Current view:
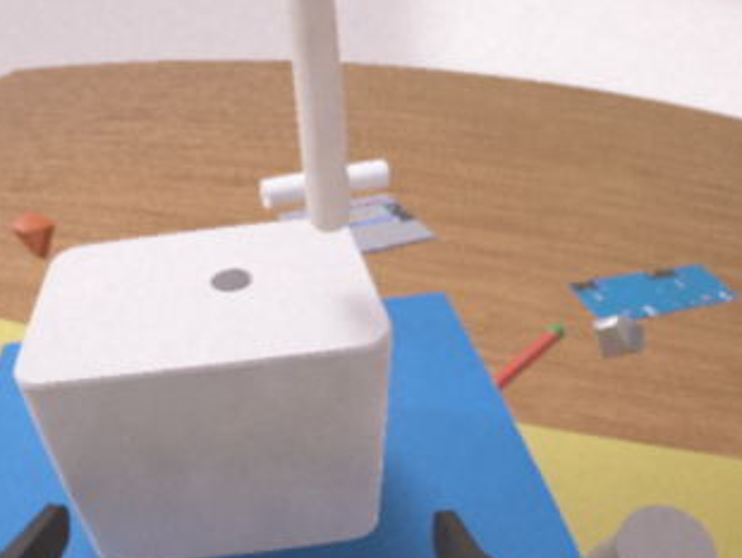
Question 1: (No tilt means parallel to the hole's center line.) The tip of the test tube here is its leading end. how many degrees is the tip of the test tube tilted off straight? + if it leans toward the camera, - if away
+6°
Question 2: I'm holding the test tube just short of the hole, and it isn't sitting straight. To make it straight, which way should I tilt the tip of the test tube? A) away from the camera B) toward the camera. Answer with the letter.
A
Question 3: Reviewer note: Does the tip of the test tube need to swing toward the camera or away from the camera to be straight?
The tip needs to swing 6° away from the camera.
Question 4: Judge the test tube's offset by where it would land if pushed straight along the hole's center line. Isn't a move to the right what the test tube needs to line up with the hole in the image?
No
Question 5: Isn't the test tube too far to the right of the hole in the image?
Yes
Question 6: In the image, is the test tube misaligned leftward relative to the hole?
No
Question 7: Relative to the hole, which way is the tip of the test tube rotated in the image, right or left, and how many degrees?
Right, 2 degrees
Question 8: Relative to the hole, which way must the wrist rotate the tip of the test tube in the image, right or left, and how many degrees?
Left, 2 degrees
